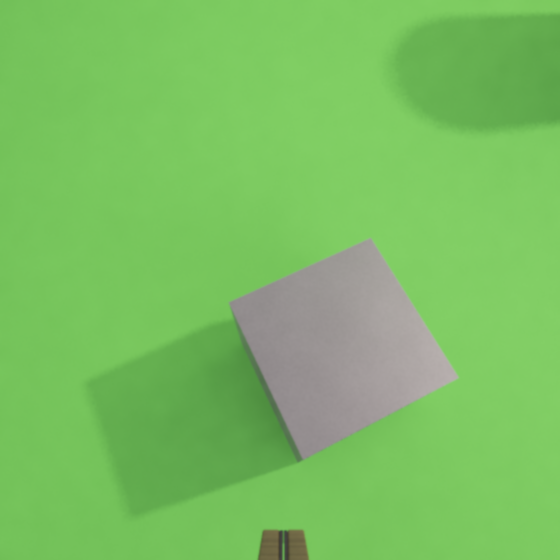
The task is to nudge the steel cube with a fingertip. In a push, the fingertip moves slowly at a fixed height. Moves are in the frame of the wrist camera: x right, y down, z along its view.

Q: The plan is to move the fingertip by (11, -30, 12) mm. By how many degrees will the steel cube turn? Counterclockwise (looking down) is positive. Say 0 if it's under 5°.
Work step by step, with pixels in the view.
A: The push goes from (283, 545) to (321, 416).
In the view, it goes mostly up.
The center of mass is at (331, 357). Projected to the push's height, it's at (338, 342).
The push's line passes through the center of mass.
Pushing up, through the center of mass, slides it with almost no turn.
Answer: 0
